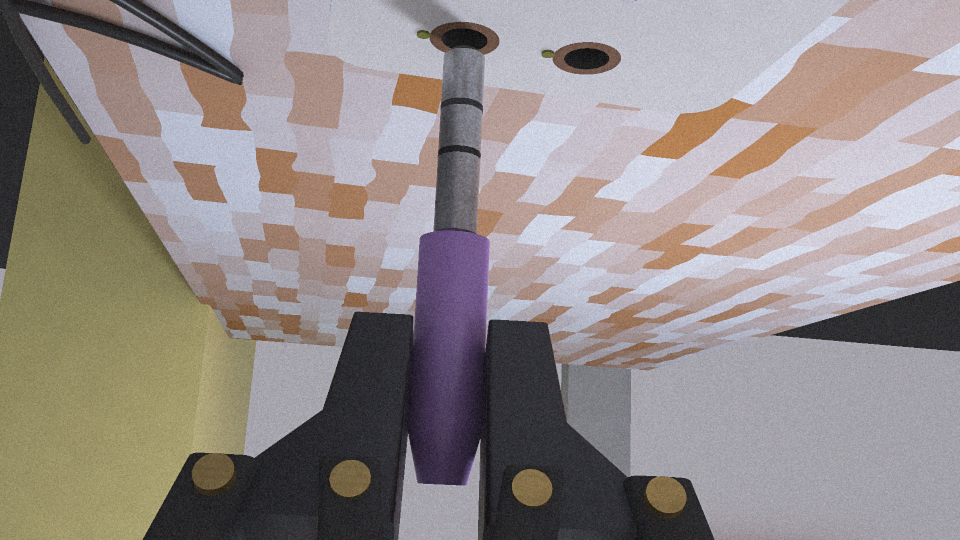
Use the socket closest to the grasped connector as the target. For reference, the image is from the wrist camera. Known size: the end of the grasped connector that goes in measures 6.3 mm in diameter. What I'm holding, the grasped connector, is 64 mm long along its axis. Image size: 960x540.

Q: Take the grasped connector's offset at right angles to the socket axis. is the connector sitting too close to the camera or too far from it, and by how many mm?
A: too far from the camera, 1 mm
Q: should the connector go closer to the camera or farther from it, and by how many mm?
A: closer to the camera, 1 mm
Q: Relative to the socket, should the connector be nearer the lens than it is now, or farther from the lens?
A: Nearer
